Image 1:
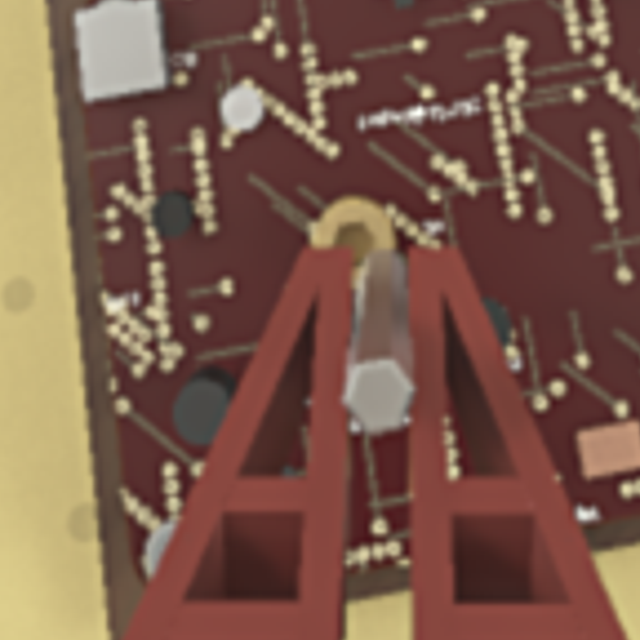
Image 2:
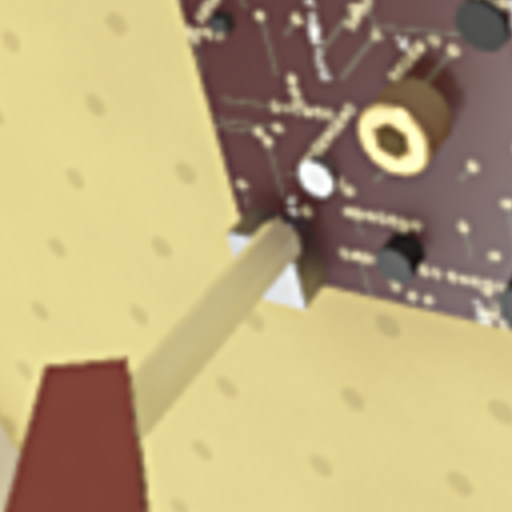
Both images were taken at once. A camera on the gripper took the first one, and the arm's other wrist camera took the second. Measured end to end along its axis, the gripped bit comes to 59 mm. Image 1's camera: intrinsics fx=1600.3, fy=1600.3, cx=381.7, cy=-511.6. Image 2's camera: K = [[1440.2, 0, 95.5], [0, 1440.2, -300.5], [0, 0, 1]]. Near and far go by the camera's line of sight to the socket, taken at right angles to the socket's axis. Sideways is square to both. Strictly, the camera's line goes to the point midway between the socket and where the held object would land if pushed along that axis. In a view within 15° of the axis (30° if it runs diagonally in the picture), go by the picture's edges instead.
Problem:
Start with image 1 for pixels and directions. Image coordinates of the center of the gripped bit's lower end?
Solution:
(382, 271)
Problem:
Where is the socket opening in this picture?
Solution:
(353, 245)
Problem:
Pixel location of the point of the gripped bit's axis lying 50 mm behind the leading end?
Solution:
(379, 370)
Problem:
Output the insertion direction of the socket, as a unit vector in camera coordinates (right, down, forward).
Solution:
[0.01, 0.33, 0.94]
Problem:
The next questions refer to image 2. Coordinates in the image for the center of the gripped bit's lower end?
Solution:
(283, 236)
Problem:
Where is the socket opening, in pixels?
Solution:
(391, 141)
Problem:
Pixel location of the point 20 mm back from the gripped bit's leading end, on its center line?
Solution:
(177, 359)
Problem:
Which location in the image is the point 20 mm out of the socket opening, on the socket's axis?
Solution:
(306, 240)
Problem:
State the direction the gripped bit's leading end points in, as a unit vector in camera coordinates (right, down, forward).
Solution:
[0.60, -0.32, 0.73]
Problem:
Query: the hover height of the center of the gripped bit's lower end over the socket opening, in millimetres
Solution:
24 mm
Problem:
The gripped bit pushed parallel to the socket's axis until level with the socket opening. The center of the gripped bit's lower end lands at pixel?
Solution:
(389, 115)
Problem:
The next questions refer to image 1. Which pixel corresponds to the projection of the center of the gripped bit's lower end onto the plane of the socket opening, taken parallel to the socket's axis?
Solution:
(384, 244)
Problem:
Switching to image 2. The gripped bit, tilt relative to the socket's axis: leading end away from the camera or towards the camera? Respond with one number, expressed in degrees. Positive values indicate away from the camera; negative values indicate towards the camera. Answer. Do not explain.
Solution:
1
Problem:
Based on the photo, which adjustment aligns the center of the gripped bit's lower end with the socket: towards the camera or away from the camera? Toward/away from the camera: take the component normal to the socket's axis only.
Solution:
away
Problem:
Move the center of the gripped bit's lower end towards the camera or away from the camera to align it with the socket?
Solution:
away
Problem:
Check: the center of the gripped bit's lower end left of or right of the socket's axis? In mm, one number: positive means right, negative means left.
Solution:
-2
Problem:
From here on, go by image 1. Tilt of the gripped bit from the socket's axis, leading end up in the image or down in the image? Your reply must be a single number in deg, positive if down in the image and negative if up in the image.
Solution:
-1
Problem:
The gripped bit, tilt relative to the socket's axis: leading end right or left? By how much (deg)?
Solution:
0 degrees
